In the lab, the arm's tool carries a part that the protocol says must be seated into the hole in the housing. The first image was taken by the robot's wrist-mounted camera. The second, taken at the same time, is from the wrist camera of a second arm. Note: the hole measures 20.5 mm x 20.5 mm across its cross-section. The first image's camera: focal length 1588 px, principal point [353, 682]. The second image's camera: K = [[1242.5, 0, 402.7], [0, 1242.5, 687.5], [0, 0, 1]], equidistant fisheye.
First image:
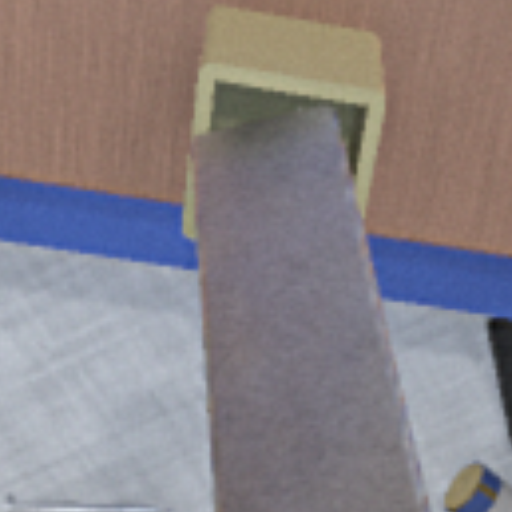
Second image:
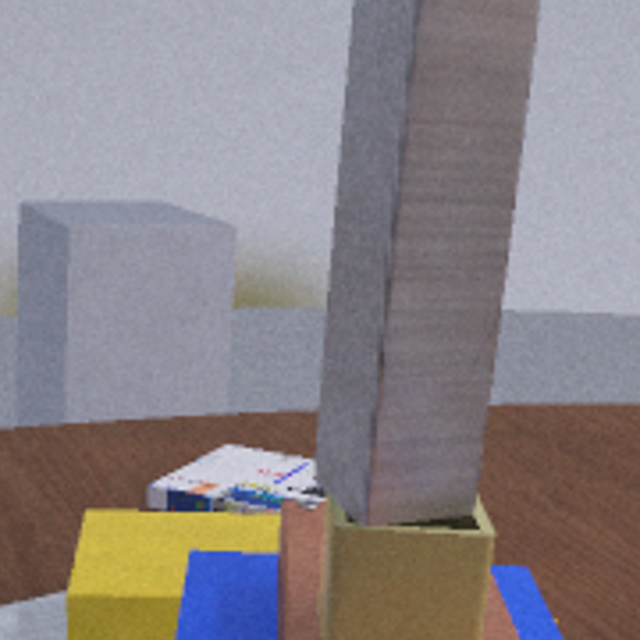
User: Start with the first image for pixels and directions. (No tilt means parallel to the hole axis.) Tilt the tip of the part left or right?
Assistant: Right
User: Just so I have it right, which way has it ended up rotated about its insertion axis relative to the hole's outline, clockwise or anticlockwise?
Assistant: Anticlockwise
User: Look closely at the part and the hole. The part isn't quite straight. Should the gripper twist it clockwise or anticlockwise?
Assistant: clockwise
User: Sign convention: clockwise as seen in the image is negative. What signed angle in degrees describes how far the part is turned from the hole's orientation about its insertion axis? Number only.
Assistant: 21
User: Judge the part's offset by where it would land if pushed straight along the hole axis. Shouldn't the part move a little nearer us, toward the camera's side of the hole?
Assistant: Yes
